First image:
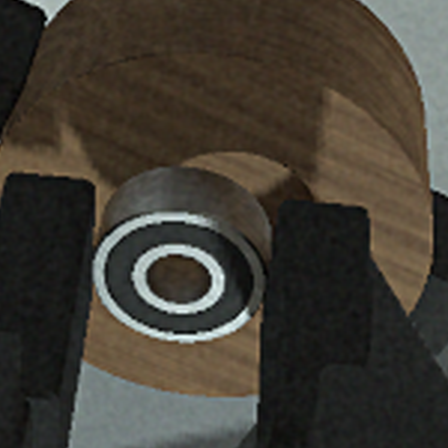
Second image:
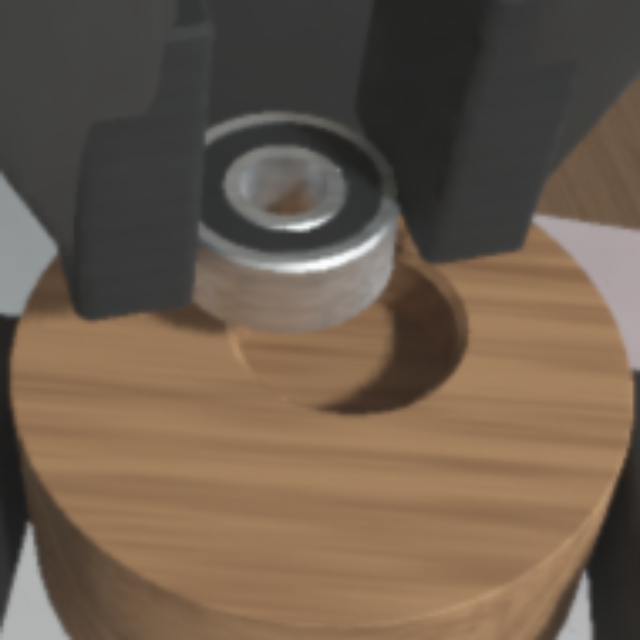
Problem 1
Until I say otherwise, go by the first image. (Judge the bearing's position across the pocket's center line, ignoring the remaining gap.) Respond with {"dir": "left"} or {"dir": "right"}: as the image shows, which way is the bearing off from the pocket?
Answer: {"dir": "left"}
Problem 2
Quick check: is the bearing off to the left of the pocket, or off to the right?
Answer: It's off to the left.
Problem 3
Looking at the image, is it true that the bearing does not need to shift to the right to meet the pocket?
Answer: No
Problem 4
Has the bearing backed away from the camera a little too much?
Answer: No
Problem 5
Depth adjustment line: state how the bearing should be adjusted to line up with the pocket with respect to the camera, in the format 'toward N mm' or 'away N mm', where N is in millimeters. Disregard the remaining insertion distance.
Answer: away 3 mm
